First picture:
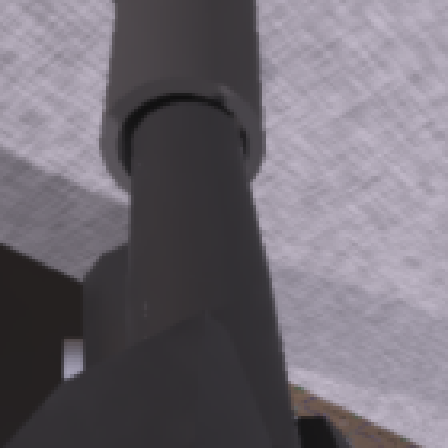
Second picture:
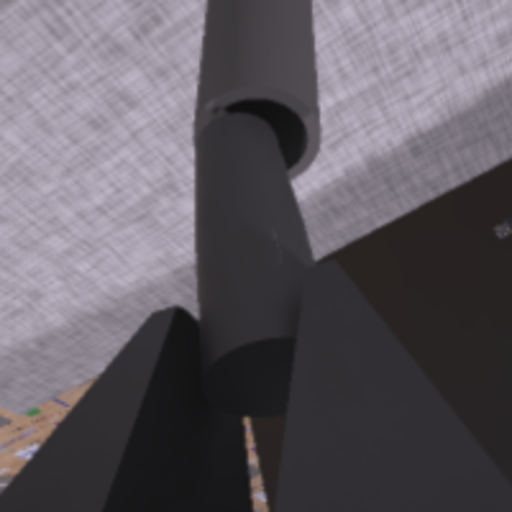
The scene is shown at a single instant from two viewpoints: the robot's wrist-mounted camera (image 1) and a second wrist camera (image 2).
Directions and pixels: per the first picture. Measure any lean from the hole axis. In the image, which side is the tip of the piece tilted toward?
Left
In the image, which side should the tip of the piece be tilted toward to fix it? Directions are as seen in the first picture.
Right
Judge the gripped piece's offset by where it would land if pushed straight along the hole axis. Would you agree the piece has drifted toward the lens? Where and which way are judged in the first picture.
Yes
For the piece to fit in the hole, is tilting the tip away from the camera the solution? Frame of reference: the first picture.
Yes
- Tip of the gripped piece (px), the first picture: [186, 144]
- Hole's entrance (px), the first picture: [182, 149]
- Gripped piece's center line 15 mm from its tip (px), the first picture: [195, 244]
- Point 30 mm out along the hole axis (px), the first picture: [177, 338]
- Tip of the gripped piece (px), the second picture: [236, 148]
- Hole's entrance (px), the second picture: [257, 140]
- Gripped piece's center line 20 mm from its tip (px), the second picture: [251, 239]
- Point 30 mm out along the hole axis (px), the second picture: [254, 290]
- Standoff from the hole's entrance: 3 mm
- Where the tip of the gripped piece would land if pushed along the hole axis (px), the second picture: [237, 134]
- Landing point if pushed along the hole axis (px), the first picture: [186, 127]
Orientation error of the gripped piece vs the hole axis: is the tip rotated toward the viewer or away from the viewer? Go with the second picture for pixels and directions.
Away
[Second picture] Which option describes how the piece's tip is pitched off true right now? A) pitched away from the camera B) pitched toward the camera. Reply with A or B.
A
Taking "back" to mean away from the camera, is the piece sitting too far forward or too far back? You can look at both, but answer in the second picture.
too far forward
